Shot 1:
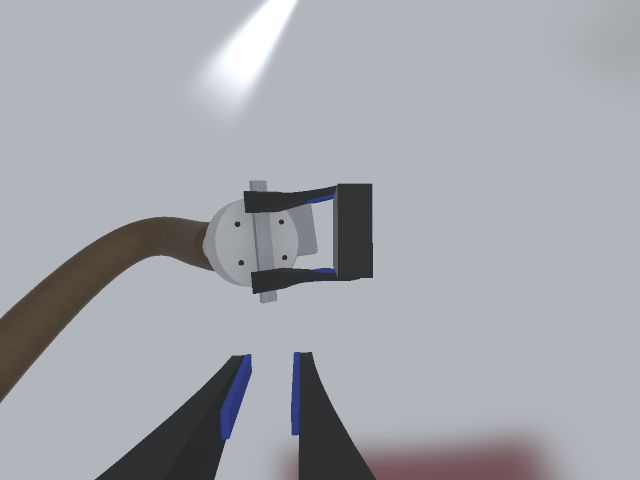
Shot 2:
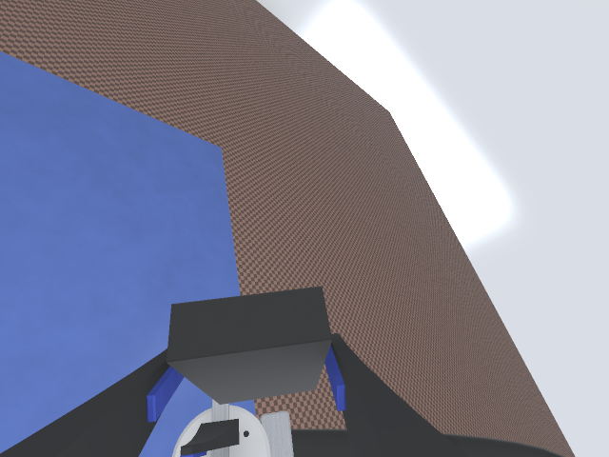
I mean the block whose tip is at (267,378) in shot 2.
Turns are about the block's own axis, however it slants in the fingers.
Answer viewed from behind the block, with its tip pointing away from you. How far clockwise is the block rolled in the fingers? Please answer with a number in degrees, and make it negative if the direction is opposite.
-5
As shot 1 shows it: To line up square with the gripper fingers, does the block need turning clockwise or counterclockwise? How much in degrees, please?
5 deg counterclockwise
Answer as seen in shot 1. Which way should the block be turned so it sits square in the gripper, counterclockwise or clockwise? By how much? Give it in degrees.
5 deg counterclockwise
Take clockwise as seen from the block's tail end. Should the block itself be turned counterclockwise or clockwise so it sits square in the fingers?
Clockwise
